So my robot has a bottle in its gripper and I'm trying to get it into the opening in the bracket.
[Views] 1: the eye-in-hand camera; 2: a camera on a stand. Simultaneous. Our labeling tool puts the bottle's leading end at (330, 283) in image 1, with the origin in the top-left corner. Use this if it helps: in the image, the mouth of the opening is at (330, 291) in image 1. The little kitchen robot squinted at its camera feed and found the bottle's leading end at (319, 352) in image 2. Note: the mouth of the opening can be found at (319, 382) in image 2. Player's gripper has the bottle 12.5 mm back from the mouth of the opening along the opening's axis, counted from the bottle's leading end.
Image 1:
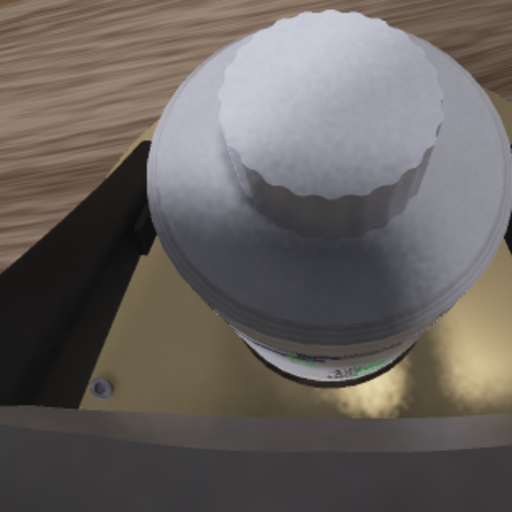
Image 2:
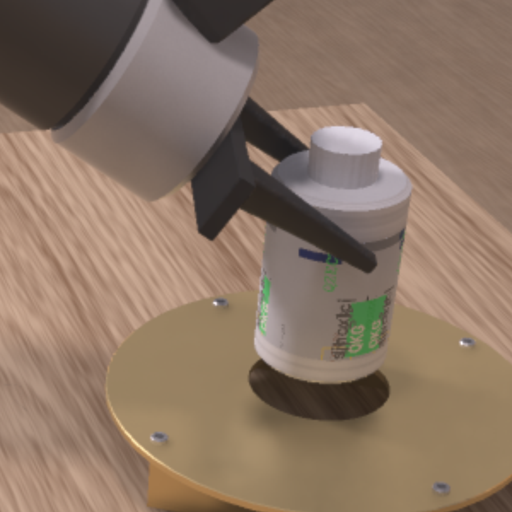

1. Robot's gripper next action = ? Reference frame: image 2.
It's lined up and straight, so guide it straight in.
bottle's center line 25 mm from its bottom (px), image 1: (330, 252)
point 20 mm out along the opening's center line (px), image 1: (330, 270)
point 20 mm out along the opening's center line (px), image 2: (325, 333)
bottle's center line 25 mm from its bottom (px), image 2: (327, 288)
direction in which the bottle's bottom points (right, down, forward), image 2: [-0.04, 0.82, 0.57]
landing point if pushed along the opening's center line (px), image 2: (315, 382)
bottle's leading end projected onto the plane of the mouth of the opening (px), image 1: (330, 295)
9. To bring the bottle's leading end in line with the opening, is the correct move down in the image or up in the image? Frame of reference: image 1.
up
